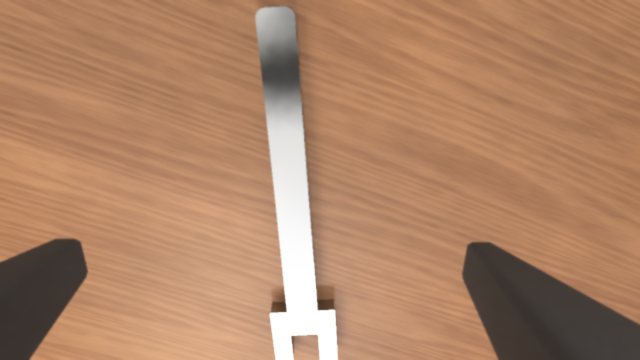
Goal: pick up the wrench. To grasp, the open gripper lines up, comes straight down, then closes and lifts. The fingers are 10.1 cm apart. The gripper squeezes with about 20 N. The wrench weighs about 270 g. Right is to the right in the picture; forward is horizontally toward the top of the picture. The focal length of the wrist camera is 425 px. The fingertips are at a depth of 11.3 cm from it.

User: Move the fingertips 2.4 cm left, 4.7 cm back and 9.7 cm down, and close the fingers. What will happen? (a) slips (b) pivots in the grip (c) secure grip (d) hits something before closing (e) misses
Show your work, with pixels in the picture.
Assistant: Open fingertips: (152, 225) and (347, 227)
Their height above the table: 0.4 cm
Way in: clear.
The fingers overlap it by 0.5 cm from their tips.
Width at the pads: 1.6 cm
Once gripped, the pads press on it head-on.
Weight: about 270 g
Center of mass: (295, 228), 0.1 cm horizontally from the middle of where it's gripped
The pads can hold that.
Answer: c

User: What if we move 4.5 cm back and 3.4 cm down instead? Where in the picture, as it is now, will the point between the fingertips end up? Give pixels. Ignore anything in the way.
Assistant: (288, 306)

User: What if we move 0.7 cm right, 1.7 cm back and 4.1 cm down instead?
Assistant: (307, 232)
